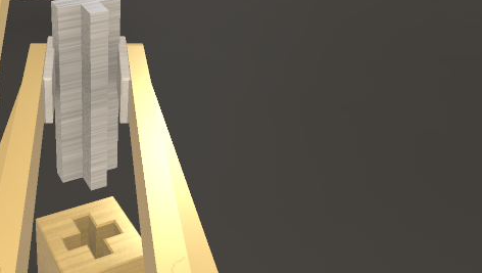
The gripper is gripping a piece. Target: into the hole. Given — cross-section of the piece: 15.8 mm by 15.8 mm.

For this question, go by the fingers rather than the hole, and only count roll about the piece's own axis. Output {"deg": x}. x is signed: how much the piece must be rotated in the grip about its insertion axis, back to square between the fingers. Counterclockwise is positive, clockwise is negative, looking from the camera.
{"deg": -23}
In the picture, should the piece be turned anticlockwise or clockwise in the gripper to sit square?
clockwise
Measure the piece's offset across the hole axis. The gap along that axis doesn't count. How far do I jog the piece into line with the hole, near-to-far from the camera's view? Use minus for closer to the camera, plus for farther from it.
-2 mm
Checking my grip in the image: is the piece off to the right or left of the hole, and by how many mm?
Left, 1 mm
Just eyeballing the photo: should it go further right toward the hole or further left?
It should go further right.
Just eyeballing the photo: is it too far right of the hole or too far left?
It's too far left.
